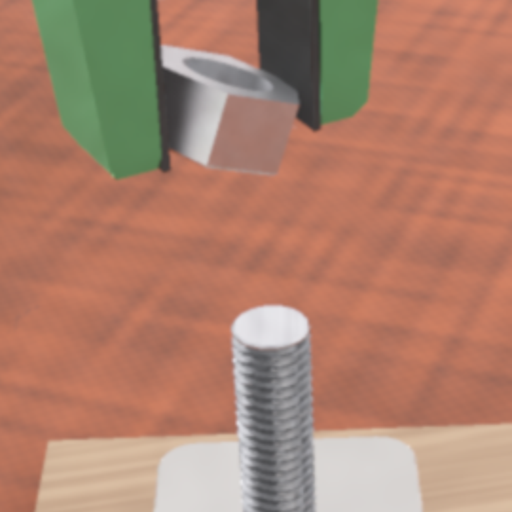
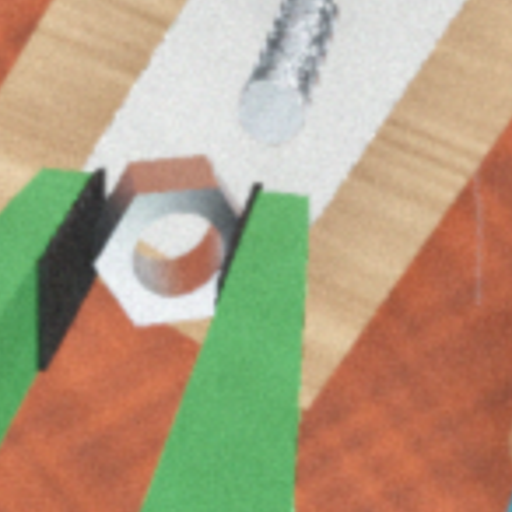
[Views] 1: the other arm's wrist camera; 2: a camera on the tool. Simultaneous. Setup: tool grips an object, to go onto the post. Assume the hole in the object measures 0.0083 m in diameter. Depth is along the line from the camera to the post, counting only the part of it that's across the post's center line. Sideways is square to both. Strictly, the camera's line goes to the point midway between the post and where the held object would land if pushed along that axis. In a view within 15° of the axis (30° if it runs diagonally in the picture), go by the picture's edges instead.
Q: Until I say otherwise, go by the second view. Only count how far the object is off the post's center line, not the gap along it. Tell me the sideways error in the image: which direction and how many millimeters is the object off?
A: Left, 5.4 mm

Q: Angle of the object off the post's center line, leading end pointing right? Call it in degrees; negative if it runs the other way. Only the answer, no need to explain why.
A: -20

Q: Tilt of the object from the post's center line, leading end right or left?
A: left

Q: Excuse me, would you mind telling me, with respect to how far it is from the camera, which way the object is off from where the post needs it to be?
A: Too far from the camera

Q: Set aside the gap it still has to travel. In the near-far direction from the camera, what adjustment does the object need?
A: Move it nearer the camera.
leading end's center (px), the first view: (206,145)
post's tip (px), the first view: (270,325)
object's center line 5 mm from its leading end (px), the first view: (222,93)
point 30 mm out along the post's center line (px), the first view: (257,40)
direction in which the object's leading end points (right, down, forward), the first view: [-0.30, 0.89, 0.33]
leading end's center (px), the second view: (167,218)
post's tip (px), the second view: (270,113)
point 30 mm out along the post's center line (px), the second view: (214,259)
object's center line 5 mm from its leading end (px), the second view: (174,245)
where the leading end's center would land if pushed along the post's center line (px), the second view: (214,119)
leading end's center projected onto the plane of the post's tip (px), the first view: (220,349)

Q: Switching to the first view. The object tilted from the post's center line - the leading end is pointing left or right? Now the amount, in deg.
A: left, 19°

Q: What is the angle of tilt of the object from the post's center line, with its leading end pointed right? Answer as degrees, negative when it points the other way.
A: -19
